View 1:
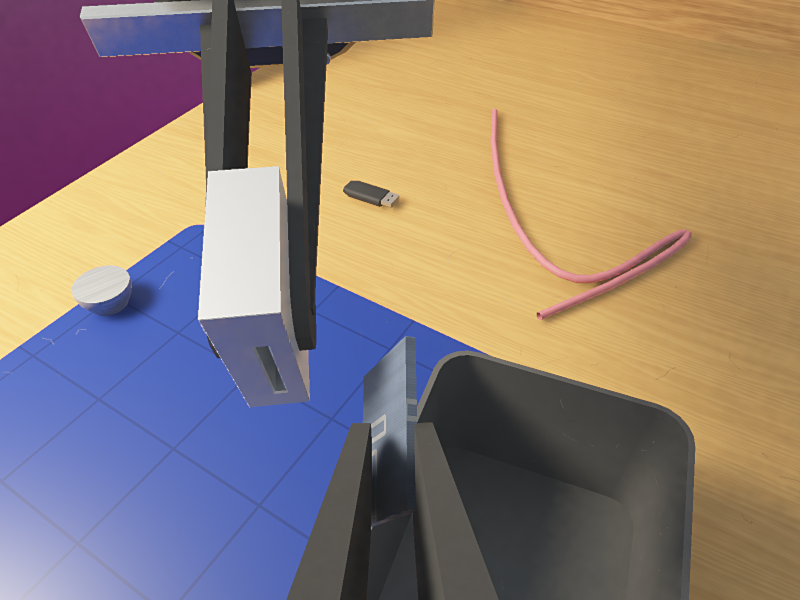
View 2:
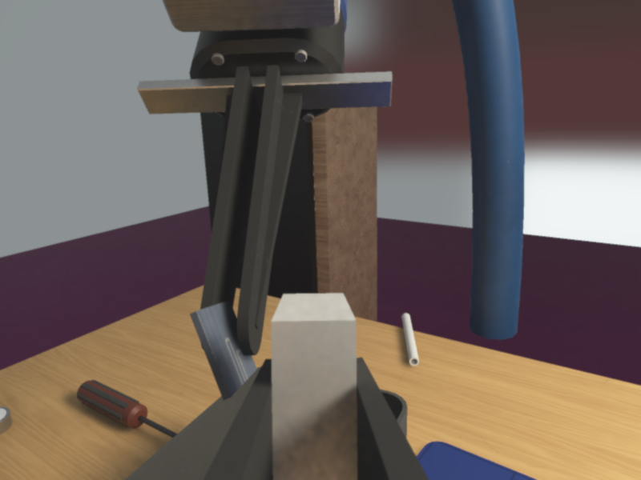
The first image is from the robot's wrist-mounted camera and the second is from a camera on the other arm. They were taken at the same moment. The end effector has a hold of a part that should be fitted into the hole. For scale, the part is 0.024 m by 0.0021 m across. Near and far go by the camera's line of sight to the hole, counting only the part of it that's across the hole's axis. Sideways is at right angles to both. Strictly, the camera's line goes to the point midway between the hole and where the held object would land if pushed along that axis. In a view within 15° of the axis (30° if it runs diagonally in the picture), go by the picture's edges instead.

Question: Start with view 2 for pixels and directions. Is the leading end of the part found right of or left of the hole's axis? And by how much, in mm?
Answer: left, 27.2 mm
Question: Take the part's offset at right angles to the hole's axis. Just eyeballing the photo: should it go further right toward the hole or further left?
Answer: It should go further right.
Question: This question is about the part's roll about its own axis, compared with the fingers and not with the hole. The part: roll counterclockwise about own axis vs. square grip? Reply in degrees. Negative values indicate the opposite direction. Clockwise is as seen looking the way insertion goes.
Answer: -22
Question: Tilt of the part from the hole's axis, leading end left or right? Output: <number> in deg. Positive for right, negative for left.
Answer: -7
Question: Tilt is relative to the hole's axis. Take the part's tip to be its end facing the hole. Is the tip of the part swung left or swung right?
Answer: It's swung left.
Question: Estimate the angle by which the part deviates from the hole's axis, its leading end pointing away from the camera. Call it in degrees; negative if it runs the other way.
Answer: -1
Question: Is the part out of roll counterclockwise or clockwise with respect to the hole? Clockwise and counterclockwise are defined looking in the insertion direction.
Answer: clockwise
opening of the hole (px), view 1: (271, 371)
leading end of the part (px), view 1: (387, 357)
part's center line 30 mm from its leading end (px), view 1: (387, 508)
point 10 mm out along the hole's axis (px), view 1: (271, 414)
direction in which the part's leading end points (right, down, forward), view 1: [-0.01, -0.89, 0.46]
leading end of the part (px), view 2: (209, 355)
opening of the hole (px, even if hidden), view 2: (308, 394)
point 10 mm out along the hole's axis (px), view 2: (308, 381)
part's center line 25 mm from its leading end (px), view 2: (234, 339)
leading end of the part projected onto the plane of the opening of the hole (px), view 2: (206, 359)
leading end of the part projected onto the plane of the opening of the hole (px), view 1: (385, 342)
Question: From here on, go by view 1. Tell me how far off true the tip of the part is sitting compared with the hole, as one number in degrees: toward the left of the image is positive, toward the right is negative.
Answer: -5°
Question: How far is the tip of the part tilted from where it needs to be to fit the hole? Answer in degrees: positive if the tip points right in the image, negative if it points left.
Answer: +5°
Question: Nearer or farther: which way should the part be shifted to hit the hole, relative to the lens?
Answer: Farther
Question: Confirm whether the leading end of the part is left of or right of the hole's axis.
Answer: right
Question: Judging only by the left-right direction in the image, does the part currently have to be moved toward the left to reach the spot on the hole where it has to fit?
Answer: Yes
